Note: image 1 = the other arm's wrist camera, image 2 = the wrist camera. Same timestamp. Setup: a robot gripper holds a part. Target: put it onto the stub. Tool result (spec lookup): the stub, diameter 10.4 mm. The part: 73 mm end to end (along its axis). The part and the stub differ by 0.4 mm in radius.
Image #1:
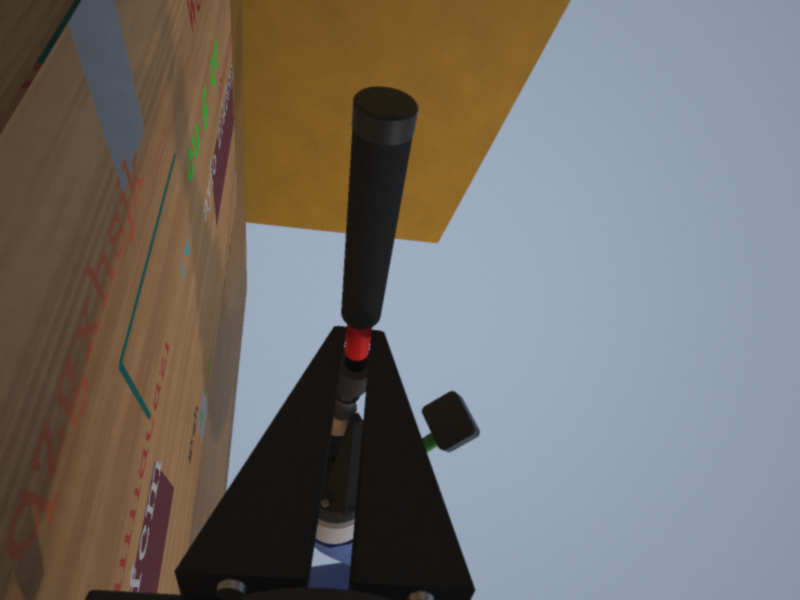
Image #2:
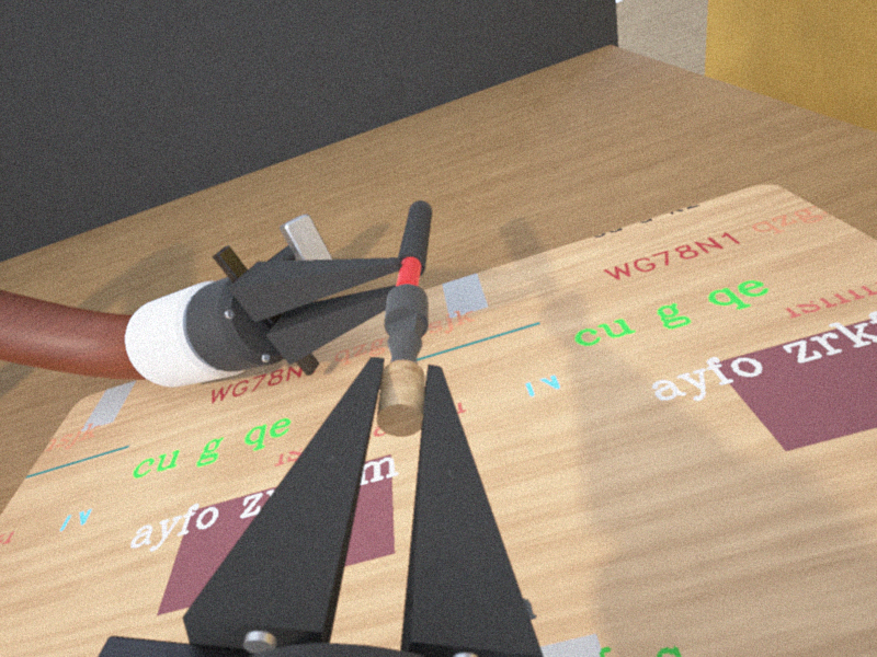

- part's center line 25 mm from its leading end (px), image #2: (405, 334)
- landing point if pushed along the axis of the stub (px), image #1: (357, 346)
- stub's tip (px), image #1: (356, 350)
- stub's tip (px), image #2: (406, 290)
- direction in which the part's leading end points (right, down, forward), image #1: [0.22, -0.60, -0.77]
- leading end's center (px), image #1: (355, 361)
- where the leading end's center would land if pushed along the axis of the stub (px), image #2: (409, 288)
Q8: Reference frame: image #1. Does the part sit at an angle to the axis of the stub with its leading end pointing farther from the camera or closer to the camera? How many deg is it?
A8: 1° closer
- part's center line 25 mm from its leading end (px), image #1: (348, 386)
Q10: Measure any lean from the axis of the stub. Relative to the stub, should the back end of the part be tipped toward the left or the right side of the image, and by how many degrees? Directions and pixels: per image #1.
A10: Toward the right side, 5 degrees
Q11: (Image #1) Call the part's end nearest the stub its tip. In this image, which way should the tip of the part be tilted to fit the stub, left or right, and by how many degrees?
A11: Left, 5 degrees
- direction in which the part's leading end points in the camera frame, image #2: [-0.02, -0.60, 0.80]
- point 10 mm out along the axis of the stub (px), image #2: (404, 300)
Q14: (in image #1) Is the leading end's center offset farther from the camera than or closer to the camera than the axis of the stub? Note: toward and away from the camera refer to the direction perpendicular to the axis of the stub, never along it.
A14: farther
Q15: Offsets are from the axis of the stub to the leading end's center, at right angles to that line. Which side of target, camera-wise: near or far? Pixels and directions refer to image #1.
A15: Far.
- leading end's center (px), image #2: (407, 301)
